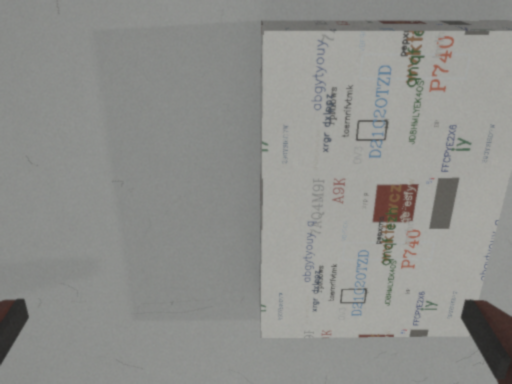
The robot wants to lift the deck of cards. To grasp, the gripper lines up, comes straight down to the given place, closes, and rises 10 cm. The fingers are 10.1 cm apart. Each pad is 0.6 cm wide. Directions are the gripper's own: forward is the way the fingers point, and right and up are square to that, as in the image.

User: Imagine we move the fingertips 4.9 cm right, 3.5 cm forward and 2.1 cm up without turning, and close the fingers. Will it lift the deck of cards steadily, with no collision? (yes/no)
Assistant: yes
